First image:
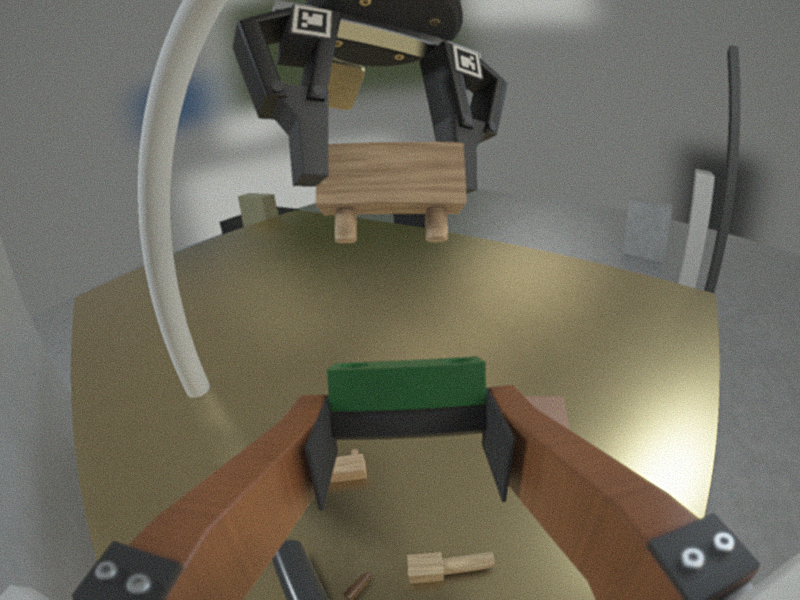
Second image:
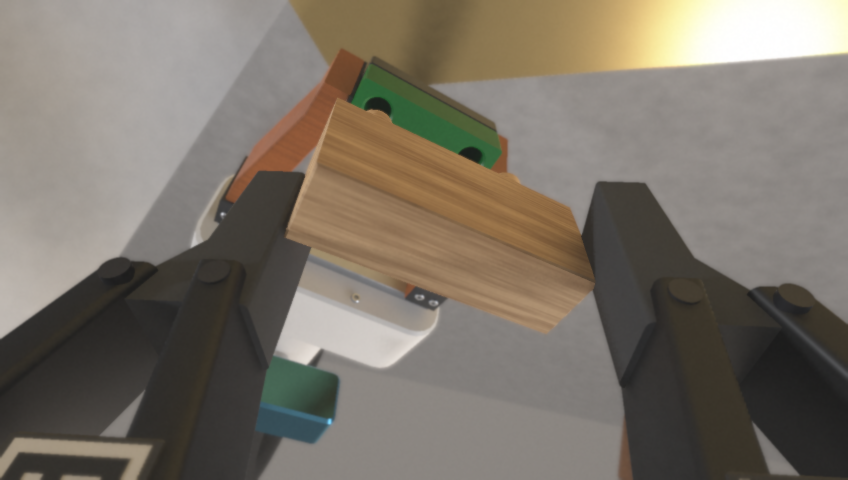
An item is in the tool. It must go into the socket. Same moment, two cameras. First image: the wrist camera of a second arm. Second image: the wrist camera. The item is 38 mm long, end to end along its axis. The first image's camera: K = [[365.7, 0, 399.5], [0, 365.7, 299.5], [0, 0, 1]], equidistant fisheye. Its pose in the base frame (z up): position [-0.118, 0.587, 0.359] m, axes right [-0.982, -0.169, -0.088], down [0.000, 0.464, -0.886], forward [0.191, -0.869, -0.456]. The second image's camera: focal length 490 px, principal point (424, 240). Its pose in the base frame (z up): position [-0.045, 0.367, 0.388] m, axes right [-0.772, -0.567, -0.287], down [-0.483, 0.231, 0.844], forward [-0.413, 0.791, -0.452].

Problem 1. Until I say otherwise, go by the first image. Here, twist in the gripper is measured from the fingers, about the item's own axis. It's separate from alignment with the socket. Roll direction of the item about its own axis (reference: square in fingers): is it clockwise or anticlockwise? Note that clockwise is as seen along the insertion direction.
clockwise

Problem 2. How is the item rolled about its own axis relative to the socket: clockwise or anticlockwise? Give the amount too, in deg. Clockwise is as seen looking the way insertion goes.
anticlockwise, 1°

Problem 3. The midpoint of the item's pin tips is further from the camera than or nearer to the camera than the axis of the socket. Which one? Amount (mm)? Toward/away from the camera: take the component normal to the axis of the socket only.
further, 16 mm
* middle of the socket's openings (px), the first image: (406, 363)
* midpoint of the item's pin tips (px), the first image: (391, 240)
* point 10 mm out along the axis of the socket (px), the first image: (404, 334)
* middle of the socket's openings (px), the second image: (425, 136)
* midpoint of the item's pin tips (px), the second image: (441, 156)
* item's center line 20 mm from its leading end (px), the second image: (444, 204)
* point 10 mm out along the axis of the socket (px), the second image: (424, 149)
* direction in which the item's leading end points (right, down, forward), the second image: [0.00, -0.63, 0.78]
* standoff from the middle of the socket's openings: 45 mm
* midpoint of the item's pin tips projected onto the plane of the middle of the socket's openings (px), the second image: (440, 89)
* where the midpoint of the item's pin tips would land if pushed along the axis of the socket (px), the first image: (396, 357)

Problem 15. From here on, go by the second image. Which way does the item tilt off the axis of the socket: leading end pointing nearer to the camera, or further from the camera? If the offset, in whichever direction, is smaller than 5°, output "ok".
ok

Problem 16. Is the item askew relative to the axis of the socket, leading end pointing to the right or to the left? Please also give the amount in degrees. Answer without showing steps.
left, 1°

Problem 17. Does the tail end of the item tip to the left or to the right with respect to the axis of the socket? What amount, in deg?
right, 1°
